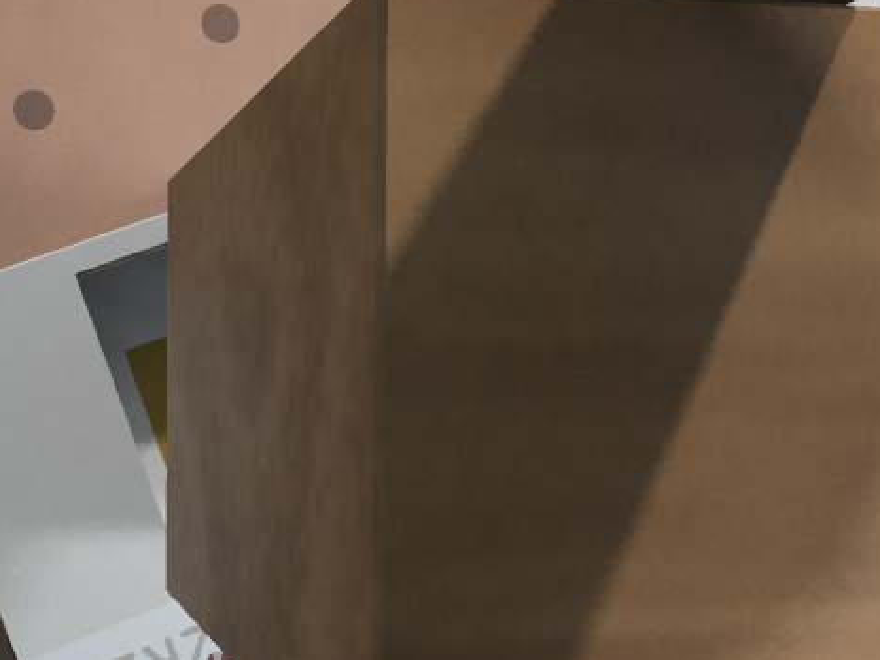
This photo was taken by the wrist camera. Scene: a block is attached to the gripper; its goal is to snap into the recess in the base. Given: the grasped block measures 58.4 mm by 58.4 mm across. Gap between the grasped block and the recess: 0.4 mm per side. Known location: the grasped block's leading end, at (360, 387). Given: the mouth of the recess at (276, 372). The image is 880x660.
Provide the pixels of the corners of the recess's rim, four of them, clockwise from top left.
(74, 273), (366, 172), (463, 464), (184, 579)
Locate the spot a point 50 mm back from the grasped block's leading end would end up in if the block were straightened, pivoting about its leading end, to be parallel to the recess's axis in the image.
(554, 392)
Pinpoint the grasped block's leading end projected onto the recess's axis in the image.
(370, 372)
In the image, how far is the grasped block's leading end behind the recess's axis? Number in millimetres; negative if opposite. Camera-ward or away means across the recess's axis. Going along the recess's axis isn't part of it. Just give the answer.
-2
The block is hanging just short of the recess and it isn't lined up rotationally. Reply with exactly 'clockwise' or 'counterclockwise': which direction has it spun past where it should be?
clockwise
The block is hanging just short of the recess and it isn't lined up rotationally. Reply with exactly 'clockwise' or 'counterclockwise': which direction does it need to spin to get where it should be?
counterclockwise
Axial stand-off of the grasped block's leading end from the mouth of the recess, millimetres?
43 mm
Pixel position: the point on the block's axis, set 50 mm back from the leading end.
(531, 391)
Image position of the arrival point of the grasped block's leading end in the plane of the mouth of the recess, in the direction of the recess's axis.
(268, 384)
